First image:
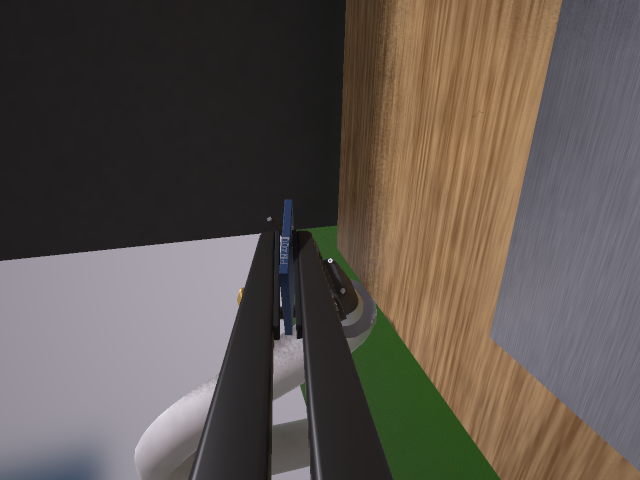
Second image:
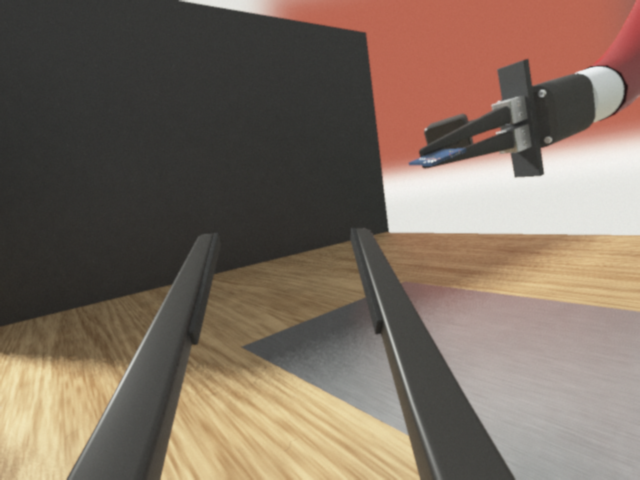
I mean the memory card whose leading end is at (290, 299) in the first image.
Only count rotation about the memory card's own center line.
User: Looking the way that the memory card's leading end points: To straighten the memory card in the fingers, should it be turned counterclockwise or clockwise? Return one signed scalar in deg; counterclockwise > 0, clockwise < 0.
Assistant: +4.2

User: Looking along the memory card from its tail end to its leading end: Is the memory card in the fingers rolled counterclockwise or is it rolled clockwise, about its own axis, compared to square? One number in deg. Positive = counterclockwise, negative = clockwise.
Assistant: -4.2

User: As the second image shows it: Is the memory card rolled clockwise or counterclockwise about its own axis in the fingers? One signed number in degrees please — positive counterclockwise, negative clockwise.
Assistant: +4.2

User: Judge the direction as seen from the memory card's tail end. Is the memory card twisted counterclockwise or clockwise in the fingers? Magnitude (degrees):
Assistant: clockwise, 4.2°

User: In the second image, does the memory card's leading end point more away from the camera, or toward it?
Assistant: toward
